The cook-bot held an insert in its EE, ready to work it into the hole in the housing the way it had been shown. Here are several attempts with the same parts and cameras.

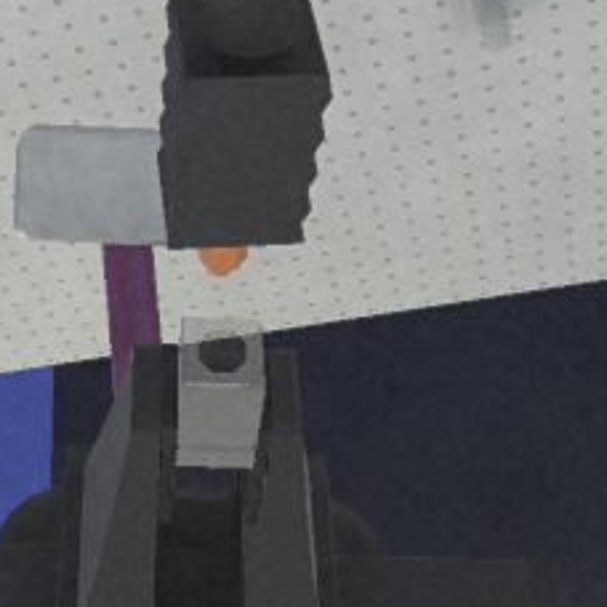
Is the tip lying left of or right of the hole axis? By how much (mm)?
1.5 mm left
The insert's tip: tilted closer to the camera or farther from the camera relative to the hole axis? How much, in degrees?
0°

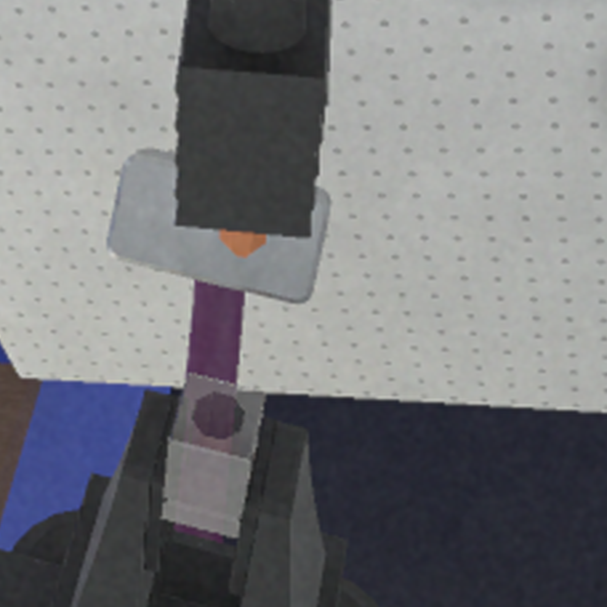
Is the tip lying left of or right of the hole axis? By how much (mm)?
0.1 mm right
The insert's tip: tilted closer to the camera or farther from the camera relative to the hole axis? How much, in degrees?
4° farther
